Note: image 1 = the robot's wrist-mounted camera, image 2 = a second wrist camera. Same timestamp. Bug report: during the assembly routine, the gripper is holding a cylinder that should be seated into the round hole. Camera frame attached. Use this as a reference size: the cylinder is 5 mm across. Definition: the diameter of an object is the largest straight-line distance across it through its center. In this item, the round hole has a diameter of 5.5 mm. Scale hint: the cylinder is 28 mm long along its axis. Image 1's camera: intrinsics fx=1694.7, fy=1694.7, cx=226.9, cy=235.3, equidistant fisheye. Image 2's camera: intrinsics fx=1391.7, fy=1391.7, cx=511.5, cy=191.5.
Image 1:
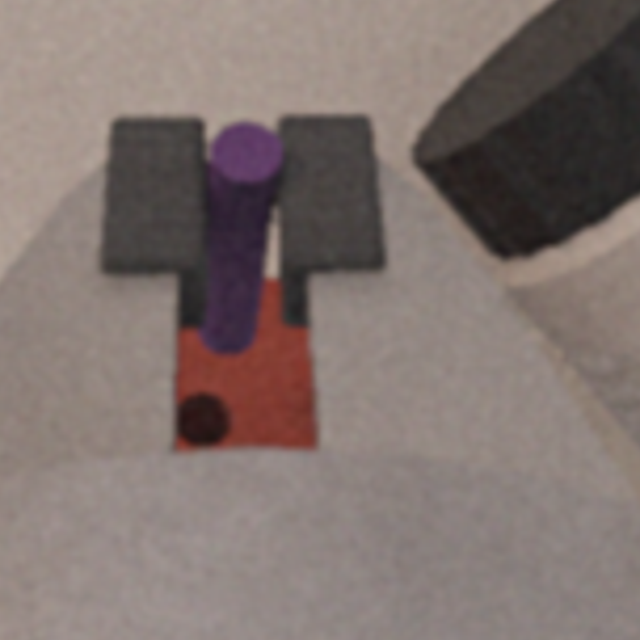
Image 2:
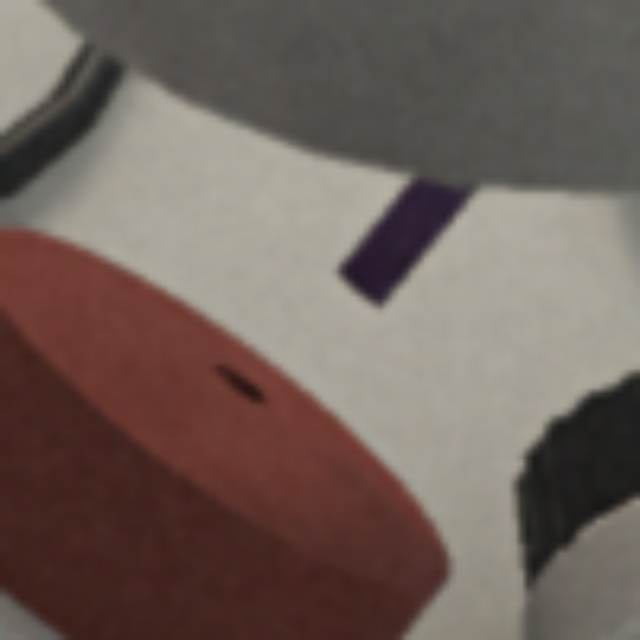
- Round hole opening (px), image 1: (203, 419)
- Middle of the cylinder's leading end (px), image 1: (227, 329)
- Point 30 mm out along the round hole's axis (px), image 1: (205, 264)
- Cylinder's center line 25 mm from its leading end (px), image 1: (243, 175)
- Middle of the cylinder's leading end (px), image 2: (358, 290)
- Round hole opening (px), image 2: (240, 384)
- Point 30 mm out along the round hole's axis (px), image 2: (466, 92)
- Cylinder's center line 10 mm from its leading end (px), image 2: (434, 197)
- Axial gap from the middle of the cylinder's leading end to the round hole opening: 11.5 mm
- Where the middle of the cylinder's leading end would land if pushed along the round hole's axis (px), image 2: (273, 399)
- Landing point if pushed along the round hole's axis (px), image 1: (225, 384)

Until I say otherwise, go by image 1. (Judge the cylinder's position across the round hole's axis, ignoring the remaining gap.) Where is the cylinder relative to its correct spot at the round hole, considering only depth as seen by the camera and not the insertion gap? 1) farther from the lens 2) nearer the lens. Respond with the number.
1

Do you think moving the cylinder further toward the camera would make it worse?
No

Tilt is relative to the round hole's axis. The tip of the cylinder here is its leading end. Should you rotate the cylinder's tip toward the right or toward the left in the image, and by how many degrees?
Toward the right, 2°

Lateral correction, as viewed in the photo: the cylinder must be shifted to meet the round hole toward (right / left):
Left

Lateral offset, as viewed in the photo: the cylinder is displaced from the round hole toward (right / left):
Right

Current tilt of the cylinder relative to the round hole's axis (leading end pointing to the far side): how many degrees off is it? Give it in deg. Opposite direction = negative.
-1

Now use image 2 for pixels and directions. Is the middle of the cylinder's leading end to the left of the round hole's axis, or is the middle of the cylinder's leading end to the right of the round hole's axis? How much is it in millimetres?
Right, 2.9 mm

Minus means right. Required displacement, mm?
2.9 mm
